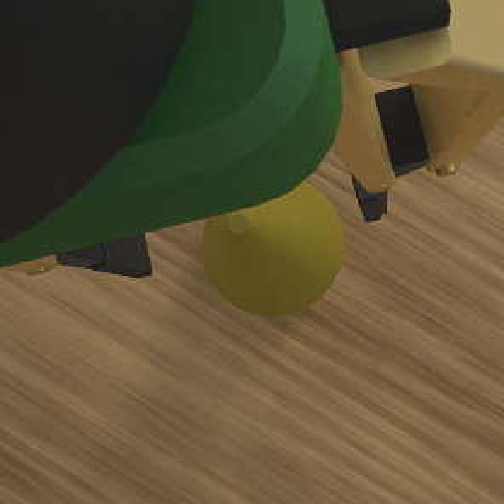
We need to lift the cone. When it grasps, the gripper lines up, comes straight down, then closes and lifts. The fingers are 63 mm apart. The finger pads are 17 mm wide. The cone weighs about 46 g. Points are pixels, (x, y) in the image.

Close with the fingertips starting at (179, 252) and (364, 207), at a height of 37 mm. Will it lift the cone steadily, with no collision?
Yes.
